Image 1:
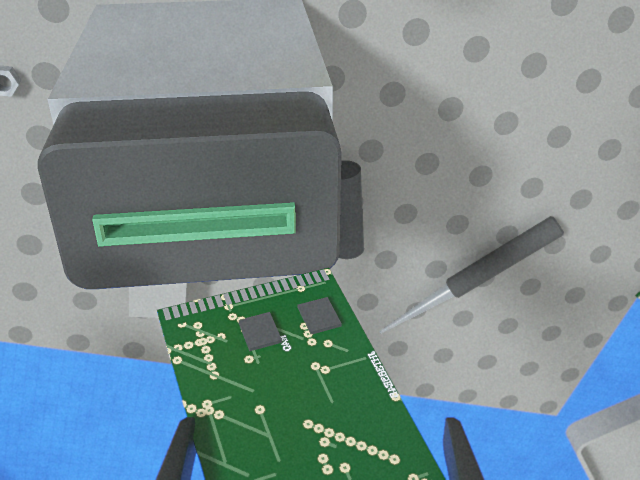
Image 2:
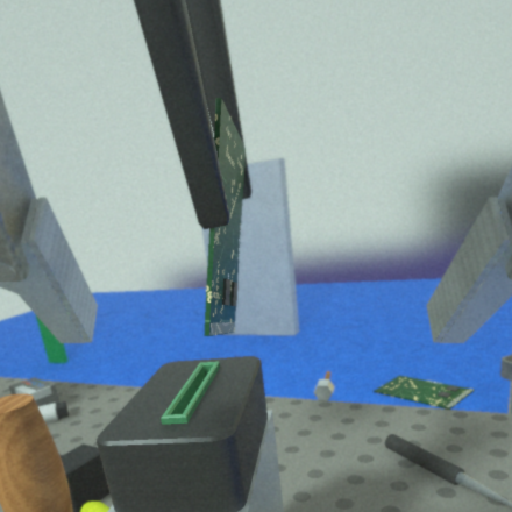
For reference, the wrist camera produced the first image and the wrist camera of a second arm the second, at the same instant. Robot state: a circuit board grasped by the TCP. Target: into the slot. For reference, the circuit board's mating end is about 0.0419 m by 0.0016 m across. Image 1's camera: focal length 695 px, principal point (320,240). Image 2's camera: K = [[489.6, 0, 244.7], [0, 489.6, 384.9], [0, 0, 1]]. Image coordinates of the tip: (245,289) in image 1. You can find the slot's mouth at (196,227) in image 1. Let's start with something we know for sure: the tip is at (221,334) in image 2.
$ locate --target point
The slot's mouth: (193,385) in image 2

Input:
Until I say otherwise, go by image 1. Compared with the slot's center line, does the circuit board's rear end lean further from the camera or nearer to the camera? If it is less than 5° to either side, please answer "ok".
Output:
Further

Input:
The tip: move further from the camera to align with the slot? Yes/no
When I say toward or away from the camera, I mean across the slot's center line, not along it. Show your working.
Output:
Image 1: tip at (245,289), slot at (196,227)
Image 2: tip at (221,334), slot at (193,385)
Let g be the gap along the axis, d the offset away from image 1's camera, and s the offset to the right in image 1
s ≈ 11.6 mm
In image 1 it looks 14.0 mm out along the axis: 0.54 g + 0.84 d - 0.05 s = 14.0
In image 2 it looks 15.7 mm out along the axis: 0.94 g - 0.13 d + 0.32 s = 15.7
Solving: g = 13.9 mm, d = 8.4 mm
Answer: No

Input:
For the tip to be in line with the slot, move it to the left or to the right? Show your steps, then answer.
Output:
Tip at (245,289), slot at (196,227)
Gap along the axis ≈ 13.9 mm
Pushed straight in, it lands at (244,255)
Its miss has a component of 47.3 px to the right
Scale that way ≈ 4.08 px/mm
Offset = 47.3 / 4.08 = 11.6 mm
Answer: Left

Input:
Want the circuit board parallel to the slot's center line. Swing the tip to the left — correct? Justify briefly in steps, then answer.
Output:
Tip at (245,289)
50 mm back along its center line: (323,473)
If it were straight, that would be at (254,464)
The difference has a component of 71.0 px to the right
At about 5.5 px/mm, that's 71.0 / 5.5 = 12.9 mm
Its rear end leans asin(12.9 / 50) = 15° that way, so its tip points to the left
Answer: No
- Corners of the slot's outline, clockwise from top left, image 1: (102,226), (287,215), (287,228), (105,239)
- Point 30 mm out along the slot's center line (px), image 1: (192,306)
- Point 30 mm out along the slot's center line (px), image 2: (178,297)
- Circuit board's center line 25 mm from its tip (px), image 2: (225,259)
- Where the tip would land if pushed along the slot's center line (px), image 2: (226,372)

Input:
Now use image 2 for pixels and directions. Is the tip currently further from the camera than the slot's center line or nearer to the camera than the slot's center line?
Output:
Further

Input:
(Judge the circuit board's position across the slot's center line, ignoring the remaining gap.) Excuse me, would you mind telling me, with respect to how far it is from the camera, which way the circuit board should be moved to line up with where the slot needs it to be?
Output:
Nearer the camera
